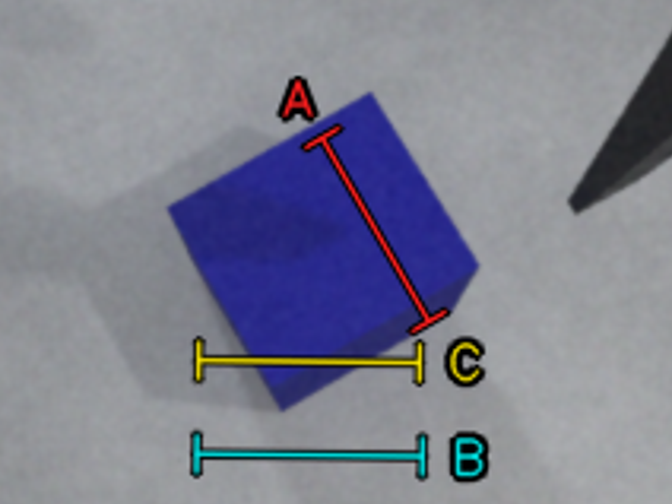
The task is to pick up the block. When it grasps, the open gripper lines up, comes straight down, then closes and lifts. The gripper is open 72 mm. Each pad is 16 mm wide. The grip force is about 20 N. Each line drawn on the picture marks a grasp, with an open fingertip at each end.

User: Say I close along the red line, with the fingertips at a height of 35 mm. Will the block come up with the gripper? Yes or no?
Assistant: Yes
